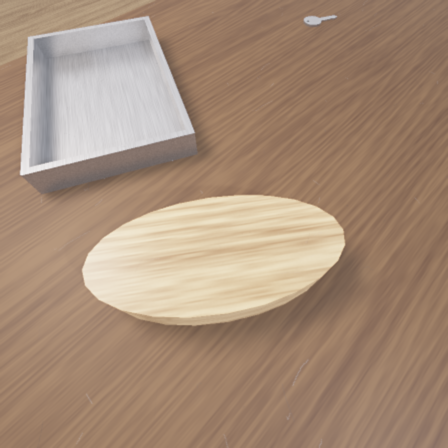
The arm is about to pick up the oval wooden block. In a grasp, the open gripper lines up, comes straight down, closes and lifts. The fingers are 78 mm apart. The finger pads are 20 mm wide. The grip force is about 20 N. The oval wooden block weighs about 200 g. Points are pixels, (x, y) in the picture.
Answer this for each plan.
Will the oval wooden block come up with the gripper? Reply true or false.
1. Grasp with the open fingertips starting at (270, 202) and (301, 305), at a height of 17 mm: true
